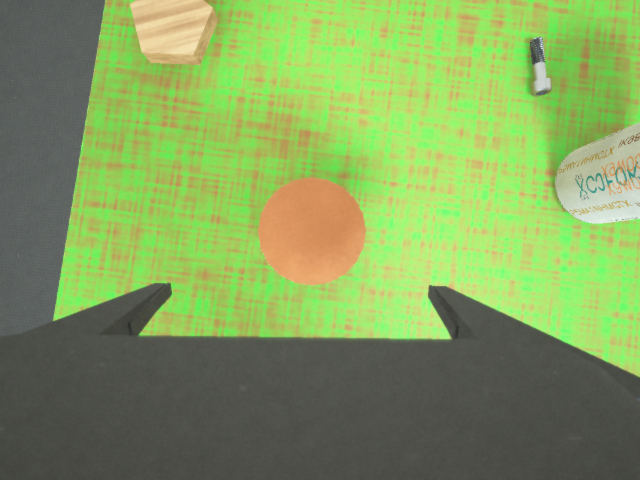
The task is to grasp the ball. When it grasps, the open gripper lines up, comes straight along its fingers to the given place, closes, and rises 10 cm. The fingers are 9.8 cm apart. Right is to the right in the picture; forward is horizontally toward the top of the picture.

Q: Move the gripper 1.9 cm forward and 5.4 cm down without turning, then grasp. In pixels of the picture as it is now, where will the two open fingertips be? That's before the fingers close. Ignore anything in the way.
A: (215, 244) and (399, 246)

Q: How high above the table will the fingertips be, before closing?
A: 5.6 cm

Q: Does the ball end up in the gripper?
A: No.

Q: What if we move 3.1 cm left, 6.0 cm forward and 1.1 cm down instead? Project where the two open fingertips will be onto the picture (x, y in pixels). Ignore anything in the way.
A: (112, 142) and (344, 143)

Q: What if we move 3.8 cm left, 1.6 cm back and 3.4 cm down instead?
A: (122, 316) and (328, 318)

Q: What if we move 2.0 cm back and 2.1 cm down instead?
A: (190, 330) and (415, 332)

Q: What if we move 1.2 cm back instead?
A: (171, 320) and (428, 323)
